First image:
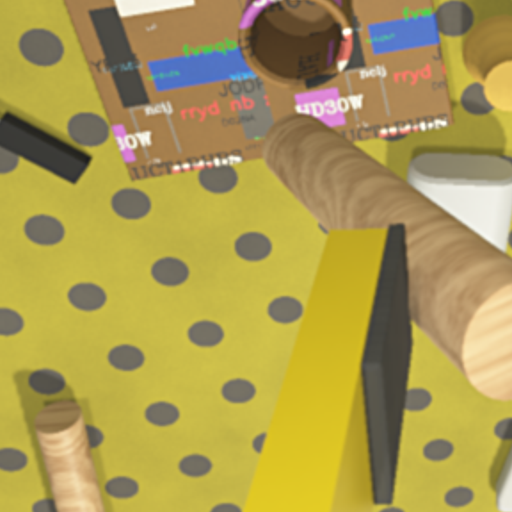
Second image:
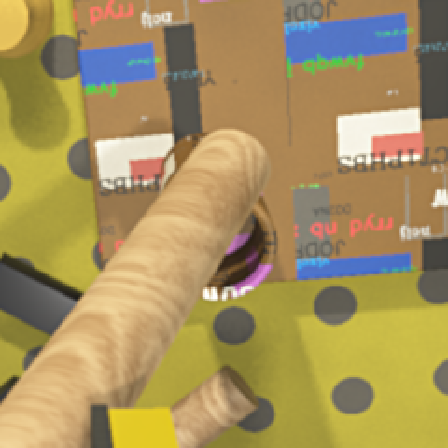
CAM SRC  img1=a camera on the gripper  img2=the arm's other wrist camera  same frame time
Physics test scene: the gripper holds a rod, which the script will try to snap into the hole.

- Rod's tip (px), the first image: [297, 147]
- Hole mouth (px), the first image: [295, 41]
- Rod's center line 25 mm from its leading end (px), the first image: [334, 179]
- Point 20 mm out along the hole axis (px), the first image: [288, 88]
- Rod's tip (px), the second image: [231, 165]
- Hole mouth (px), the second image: [218, 246]
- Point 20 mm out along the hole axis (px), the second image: [224, 279]
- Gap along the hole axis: 11 mm
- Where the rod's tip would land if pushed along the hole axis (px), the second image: [227, 153]
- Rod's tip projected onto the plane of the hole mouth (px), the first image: [300, 120]
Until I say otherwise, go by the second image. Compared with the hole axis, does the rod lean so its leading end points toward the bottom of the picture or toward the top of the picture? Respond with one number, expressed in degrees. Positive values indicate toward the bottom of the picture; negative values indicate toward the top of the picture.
-15.0
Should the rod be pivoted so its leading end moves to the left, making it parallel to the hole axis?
Yes
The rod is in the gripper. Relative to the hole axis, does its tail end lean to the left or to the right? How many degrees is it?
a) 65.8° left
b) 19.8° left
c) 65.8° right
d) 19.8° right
b
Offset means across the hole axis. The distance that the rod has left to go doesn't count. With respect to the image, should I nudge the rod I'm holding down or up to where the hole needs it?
down
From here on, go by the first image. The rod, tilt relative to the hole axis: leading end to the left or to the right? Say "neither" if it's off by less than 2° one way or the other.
Left
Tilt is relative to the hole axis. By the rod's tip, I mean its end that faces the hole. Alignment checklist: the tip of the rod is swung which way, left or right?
left
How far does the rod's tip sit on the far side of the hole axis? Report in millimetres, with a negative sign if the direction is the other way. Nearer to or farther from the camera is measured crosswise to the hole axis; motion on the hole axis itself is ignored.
+18
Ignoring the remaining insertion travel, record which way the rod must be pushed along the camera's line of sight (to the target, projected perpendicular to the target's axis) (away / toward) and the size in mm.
Toward, 18 mm
